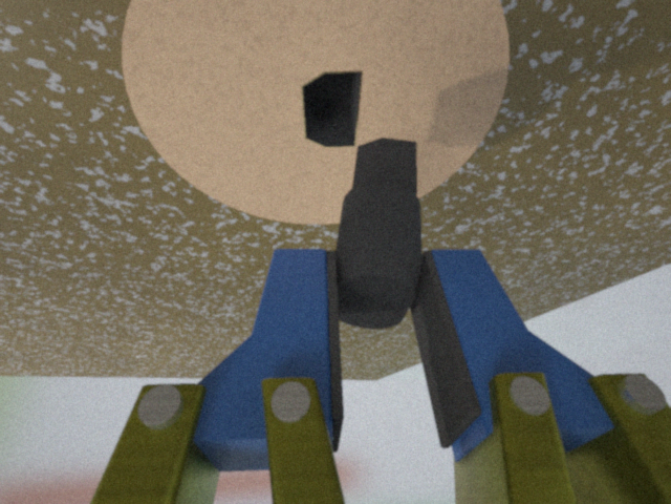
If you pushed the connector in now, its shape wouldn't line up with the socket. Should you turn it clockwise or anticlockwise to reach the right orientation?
Turn it anticlockwise.
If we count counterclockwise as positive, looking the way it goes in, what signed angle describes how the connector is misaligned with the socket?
-2°
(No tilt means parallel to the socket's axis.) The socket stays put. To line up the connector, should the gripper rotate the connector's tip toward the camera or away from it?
Rotate the tip 5° toward the camera.
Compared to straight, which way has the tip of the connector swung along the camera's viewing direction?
Away from the camera
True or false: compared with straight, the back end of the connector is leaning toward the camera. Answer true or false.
true
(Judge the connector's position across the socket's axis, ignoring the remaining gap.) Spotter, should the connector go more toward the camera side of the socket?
Yes
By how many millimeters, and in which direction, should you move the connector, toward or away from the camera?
9 mm toward the camera
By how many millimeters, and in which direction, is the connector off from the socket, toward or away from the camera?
9 mm away from the camera
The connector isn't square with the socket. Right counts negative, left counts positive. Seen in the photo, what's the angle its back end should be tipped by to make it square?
-9°
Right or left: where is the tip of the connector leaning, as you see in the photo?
right
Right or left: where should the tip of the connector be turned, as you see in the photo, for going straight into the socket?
left
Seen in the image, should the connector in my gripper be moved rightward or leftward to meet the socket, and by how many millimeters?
Leftward, 10 mm
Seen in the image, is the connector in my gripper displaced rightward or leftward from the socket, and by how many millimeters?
Rightward, 10 mm
